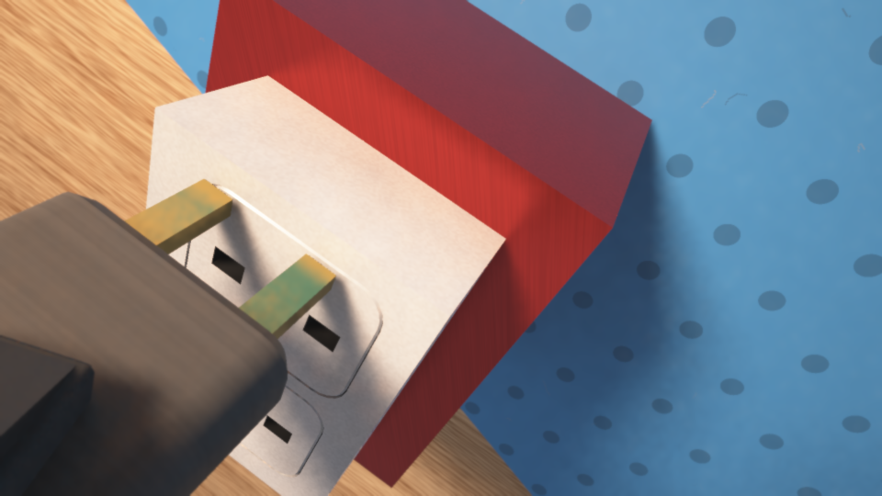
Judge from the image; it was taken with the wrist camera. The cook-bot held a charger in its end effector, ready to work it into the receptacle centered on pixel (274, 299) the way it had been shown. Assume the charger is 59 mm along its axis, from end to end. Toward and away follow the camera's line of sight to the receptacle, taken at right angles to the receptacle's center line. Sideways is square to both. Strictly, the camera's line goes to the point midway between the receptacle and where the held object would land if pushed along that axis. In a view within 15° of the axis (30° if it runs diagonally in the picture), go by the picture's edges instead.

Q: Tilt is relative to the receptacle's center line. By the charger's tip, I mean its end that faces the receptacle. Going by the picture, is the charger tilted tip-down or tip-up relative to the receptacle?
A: tip-up
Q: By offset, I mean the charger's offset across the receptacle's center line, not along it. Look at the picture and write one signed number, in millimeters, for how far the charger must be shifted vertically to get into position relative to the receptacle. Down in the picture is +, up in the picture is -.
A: +10 mm
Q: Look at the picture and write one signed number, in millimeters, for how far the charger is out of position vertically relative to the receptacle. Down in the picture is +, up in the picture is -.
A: -10 mm
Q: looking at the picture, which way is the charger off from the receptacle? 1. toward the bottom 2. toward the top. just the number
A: 2
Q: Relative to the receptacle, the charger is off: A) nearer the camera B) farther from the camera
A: A
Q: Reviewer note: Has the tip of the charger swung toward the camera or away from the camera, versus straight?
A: The tip has swung 6° toward the camera.
